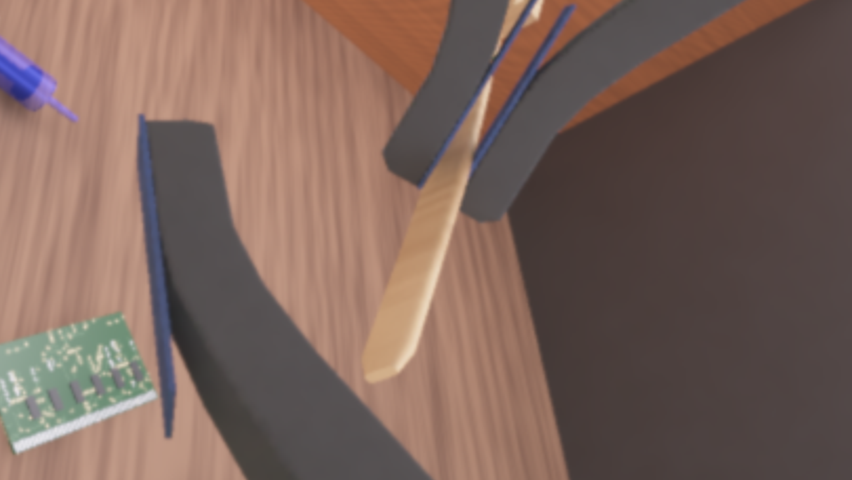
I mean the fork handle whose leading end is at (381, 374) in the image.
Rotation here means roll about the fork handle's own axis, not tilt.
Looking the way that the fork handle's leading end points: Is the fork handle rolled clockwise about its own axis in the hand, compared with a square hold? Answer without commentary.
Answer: No
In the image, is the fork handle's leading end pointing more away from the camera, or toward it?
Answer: Toward
